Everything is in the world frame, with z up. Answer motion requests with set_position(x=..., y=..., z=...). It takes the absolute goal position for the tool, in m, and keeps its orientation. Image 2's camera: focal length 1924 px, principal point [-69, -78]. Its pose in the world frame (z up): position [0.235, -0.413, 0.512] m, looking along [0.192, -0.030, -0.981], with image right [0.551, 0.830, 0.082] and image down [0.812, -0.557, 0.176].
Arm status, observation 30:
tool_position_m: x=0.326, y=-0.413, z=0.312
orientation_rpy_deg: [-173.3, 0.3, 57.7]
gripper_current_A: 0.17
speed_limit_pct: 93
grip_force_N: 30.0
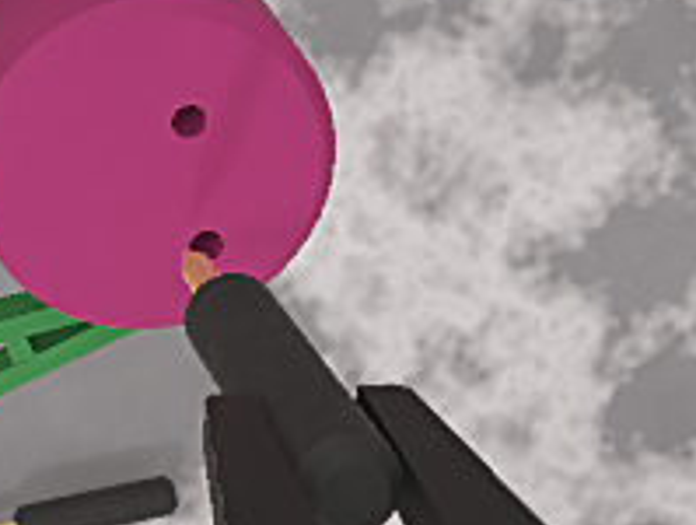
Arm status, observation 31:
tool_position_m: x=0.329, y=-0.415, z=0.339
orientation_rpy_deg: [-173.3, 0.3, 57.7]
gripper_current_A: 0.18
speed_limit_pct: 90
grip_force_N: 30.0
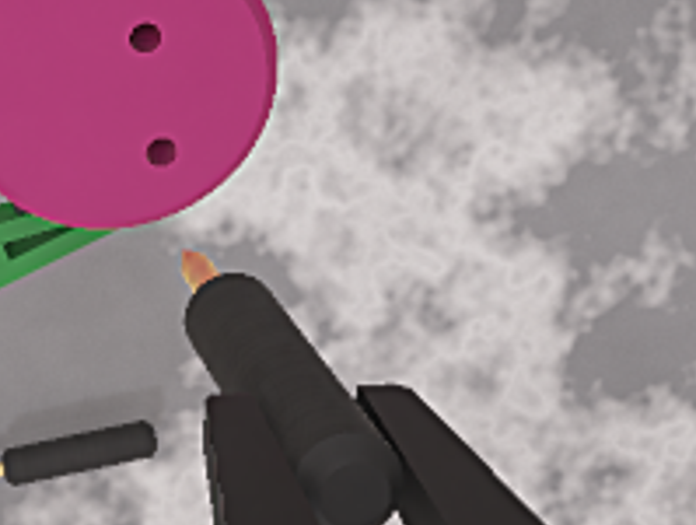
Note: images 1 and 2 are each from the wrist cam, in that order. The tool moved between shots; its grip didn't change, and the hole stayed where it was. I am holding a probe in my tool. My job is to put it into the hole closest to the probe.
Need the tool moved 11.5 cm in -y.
set_position(x=0.329, y=-0.530, z=0.339)
